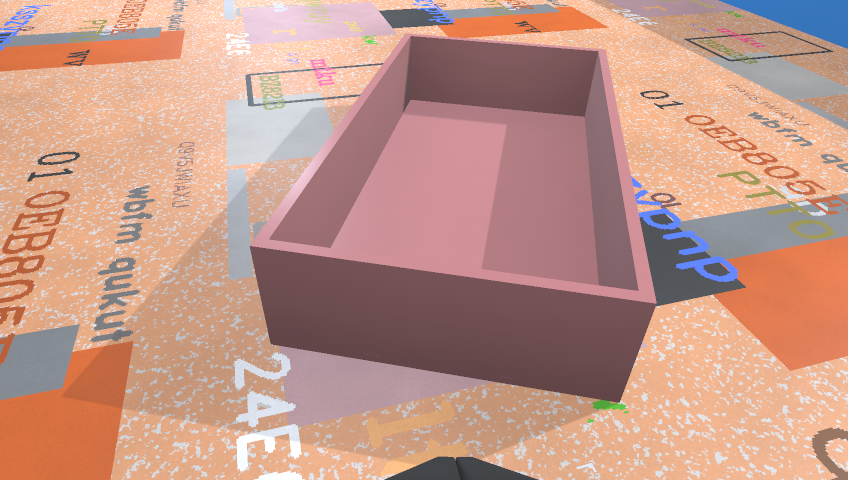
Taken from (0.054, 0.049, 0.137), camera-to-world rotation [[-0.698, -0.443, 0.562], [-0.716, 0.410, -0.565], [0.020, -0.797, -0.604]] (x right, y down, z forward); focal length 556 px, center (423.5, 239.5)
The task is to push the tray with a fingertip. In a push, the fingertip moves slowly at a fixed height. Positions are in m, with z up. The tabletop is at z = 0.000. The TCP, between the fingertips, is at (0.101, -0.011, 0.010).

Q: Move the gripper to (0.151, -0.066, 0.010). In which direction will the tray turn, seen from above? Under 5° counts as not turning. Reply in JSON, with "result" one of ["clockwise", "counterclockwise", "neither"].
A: {"result": "neither"}
